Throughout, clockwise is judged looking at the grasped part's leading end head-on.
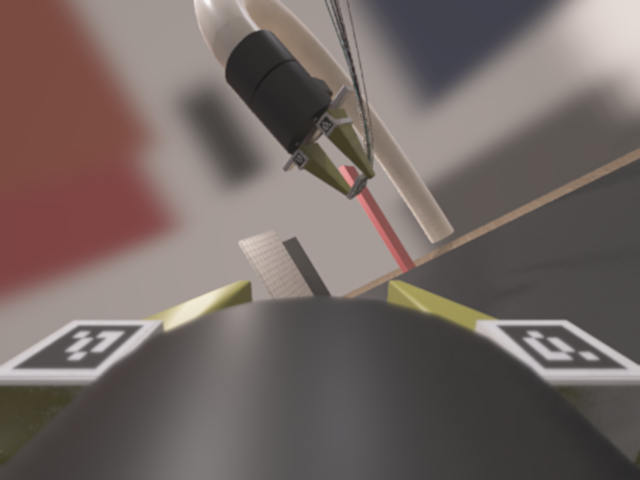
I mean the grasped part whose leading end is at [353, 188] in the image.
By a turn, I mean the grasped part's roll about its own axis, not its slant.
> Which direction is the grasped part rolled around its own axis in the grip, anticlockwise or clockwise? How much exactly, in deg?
Anticlockwise, 16 deg
